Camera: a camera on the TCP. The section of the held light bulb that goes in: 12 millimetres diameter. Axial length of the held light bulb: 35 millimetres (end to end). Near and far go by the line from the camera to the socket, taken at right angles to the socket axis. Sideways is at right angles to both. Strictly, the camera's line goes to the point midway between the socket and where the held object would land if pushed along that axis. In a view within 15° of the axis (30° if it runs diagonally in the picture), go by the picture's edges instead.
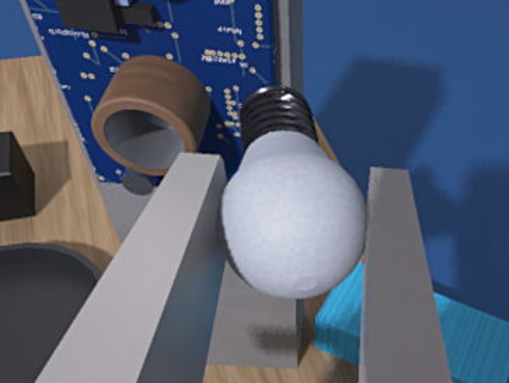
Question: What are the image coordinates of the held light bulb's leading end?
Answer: (275, 114)
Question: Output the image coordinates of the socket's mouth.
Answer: (144, 140)
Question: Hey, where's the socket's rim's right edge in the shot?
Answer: (183, 154)
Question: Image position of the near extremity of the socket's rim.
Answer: (150, 113)
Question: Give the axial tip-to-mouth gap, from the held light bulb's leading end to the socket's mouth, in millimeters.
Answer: 1.4
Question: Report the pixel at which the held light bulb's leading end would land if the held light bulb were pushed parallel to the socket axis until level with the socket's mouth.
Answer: (277, 109)
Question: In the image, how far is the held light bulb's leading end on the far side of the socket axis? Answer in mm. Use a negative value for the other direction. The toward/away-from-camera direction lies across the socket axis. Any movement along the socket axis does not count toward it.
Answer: -17.3
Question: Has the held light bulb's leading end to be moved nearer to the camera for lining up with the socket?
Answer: No
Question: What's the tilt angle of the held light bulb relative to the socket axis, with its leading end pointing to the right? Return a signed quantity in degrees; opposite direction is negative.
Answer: -12
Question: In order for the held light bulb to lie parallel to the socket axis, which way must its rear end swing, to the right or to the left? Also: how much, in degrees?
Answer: 12° left
